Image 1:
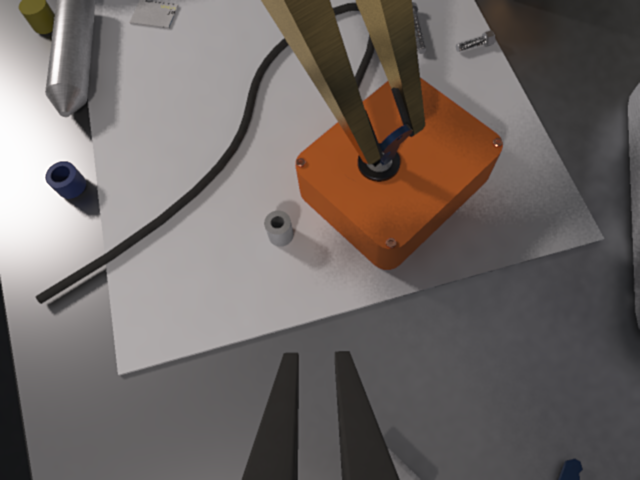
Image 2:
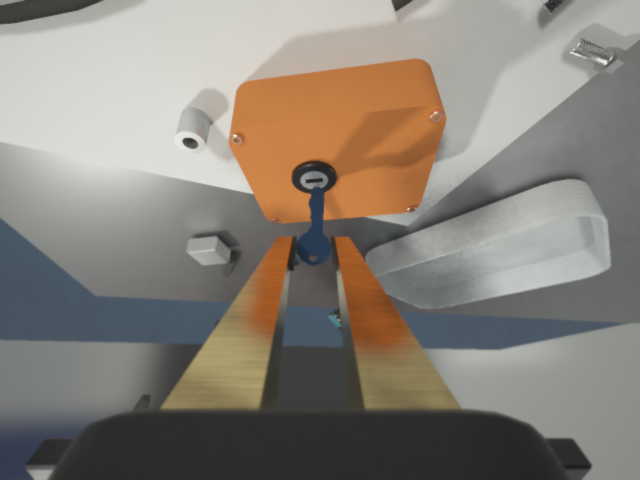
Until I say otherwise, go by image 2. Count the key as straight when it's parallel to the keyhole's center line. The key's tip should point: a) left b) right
a
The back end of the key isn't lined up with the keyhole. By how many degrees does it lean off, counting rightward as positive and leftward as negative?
-4°
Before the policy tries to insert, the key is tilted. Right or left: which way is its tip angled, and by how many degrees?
Right, 4 degrees
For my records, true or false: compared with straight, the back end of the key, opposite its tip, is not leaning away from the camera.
False
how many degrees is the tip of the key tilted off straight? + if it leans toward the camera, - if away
+13°
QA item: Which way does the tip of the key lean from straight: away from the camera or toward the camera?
The tip leans 13° toward the camera.
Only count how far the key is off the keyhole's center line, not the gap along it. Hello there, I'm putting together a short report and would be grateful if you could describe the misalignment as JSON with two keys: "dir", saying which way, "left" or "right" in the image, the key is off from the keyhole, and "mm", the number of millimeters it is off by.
{"dir": "right", "mm": 1.4}
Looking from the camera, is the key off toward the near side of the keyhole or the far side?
Far side
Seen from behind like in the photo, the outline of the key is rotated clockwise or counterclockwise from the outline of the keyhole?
clockwise
